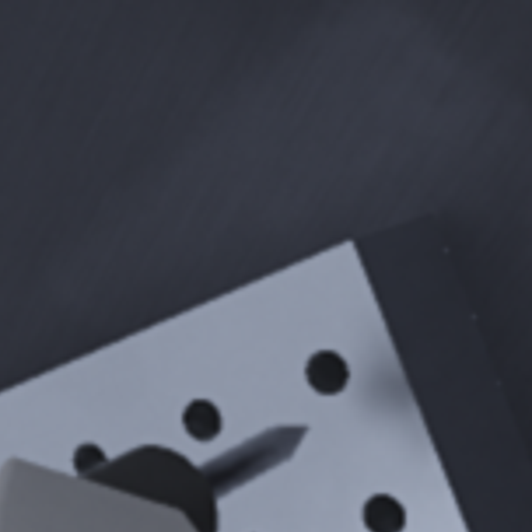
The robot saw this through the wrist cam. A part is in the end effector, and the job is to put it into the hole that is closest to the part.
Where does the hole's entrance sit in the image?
(327, 372)
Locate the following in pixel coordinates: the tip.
(306, 428)
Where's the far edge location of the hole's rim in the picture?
(307, 382)
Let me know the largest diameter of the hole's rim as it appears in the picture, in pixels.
48
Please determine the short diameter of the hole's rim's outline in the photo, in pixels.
43
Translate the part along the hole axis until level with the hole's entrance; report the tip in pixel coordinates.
(336, 413)
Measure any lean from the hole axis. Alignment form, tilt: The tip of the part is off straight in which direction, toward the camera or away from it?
The tip is off straight by 3° toward the camera.
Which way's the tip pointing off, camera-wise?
Toward the camera.
